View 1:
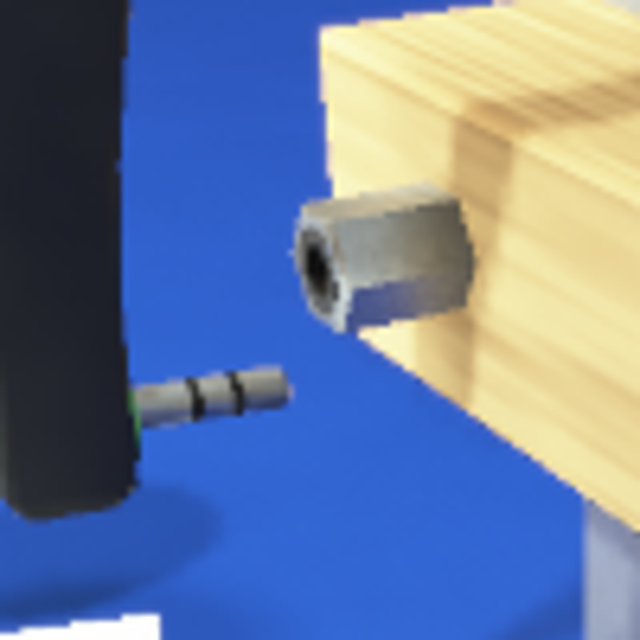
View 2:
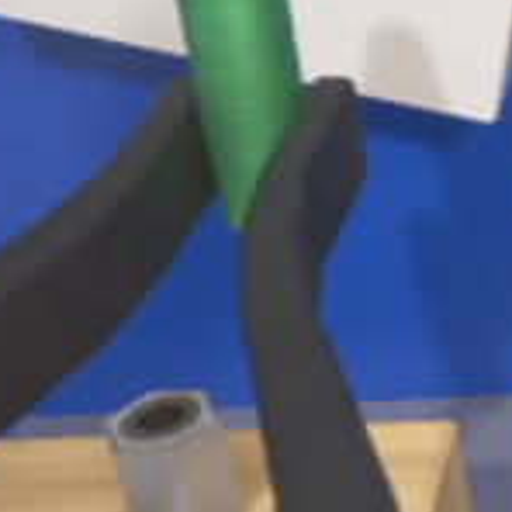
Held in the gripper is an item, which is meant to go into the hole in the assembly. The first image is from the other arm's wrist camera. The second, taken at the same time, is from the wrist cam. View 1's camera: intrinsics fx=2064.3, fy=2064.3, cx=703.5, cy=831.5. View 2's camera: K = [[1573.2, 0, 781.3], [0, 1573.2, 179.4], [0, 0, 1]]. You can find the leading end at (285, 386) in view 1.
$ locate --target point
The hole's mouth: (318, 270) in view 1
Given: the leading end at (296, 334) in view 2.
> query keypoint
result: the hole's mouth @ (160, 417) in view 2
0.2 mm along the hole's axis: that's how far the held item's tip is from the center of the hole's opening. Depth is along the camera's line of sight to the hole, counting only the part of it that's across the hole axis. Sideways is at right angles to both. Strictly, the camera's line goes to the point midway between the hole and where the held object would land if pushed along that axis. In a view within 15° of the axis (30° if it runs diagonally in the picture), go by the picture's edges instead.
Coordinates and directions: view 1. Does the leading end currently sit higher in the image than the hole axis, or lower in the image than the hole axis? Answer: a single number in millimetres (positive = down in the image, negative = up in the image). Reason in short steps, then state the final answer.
Leading end at (285, 386), hole at (318, 270)
Gap along the axis ≈ 0.2 mm
Pushed straight in, it lands at (287, 385)
Its miss has a component of 105.6 px down in the image
Scale that way ≈ 12.75 px/mm
Offset = 105.6 / 12.75 = 8.3 mm
Answer: 8.3
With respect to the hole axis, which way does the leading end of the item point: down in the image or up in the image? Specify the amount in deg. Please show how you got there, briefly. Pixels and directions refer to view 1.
Leading end at (285, 386)
10 mm back along its center line: (170, 403)
If it were straight, that would be at (173, 412)
The difference has a component of 8.7 px up in the image
At about 12.55 px/mm, that's 8.7 / 12.55 = 0.7 mm
Its rear end leans asin(0.7 / 10) = 4° that way, so its leading end points down in the image
Answer: 4° down
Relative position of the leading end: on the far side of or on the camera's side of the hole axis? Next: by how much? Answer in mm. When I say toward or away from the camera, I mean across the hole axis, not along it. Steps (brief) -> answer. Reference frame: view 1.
View 1: leading end at (285, 386), hole at (318, 270)
View 2: leading end at (296, 334), hole at (160, 417)
Let g be the gap along the axis, d the offset away from view 1's camera, and s the offset downward in view 1
s ≈ 8.3 mm
In view 1 it looks 5.0 mm out along the axis: 0.93 g + 0.38 d - 0.01 s = 5.0
In view 2 it looks 13.5 mm across the axis (right is positive): 1.0 d + 0.07 s = 13.5
Solving: g = 0.2 mm, d = 12.9 mm
Answer: 12.9 mm to the far side
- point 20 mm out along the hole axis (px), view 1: (70, 321)
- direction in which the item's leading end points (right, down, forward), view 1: [0.85, -0.24, 0.46]
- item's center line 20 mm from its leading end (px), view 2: (261, 150)
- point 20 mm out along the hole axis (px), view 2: (104, 218)
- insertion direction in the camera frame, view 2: [0.05, 0.89, 0.45]
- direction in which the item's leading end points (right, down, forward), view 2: [0.00, 0.87, 0.50]
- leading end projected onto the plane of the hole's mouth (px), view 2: (296, 335)
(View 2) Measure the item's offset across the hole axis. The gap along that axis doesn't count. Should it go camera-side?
Yes.
